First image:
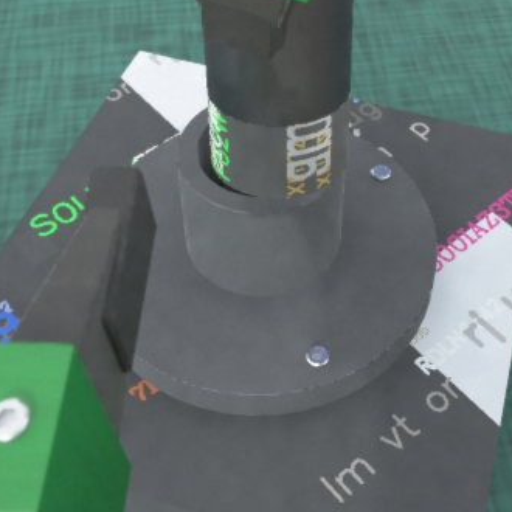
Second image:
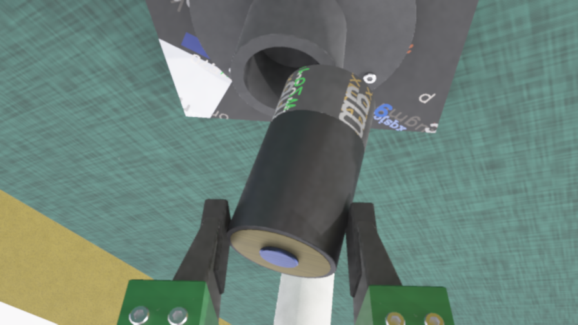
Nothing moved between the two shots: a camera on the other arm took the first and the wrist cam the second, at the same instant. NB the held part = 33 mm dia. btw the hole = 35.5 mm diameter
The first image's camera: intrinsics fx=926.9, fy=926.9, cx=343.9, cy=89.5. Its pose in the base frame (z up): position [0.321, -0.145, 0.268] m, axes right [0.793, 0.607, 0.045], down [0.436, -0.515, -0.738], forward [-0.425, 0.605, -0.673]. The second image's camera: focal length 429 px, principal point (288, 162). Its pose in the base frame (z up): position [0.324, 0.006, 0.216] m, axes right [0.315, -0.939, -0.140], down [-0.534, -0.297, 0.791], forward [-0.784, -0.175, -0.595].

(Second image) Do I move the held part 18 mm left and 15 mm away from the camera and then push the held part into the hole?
No. Swing the held part's back end 8° right and 5° toward the camera, pivoting on its tip. Then make that move, and guide it straight in.
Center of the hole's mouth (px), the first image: (262, 147)
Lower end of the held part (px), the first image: (280, 155)
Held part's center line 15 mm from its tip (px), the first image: (279, 104)
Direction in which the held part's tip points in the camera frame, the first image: [-0.02, 0.84, 0.55]
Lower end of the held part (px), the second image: (329, 98)
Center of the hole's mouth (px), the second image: (285, 81)
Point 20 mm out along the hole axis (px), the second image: (277, 116)
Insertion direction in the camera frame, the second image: [0.14, -0.79, 0.60]
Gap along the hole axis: 21 mm
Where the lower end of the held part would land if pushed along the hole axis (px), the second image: (334, 60)
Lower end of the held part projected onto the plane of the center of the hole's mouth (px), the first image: (280, 211)

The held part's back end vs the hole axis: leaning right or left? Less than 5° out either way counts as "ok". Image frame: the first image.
ok
